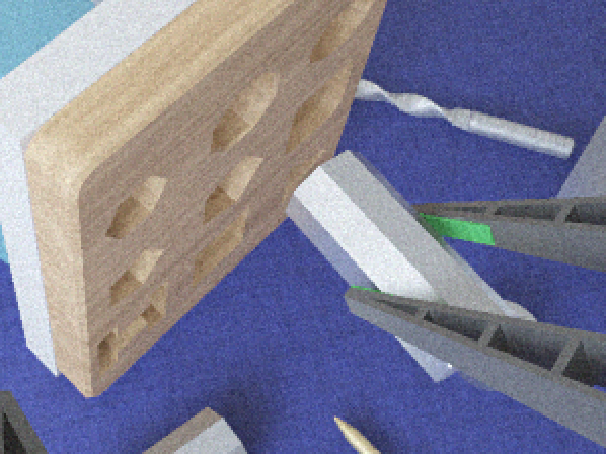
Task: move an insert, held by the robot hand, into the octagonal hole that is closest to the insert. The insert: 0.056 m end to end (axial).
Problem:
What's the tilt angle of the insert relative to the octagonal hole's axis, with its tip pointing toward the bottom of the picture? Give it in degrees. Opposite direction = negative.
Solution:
-9
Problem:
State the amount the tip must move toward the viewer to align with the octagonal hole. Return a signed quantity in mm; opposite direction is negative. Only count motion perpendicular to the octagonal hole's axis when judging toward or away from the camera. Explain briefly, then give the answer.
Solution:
Tip at [322, 182], octagonal hole at [245, 112]
Gap along the axis ≈ 26.9 mm
Pushed straight in, it lands at [246, 122]
Its miss has a component of 7.4 px away from the viewer
Scale that way ≈ 1.09 px/mm
Offset = 7.4 / 1.09 = 6.8 mm
Final answer: 6.8
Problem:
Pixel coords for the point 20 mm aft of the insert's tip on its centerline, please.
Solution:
[373, 237]
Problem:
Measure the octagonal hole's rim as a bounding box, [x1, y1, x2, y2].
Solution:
[213, 74, 277, 149]
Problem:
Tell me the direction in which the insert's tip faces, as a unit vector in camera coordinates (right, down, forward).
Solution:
[-0.55, -0.69, 0.47]
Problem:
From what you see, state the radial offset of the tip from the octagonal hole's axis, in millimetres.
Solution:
7.1
